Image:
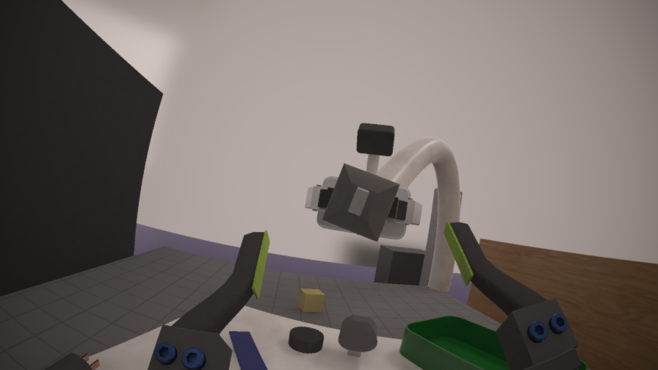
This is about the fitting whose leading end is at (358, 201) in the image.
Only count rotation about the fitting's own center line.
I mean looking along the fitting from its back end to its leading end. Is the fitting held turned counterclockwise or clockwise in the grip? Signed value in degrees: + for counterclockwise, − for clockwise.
+13
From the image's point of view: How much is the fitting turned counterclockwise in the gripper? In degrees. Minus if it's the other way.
-13
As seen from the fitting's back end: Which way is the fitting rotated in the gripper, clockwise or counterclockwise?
Counterclockwise
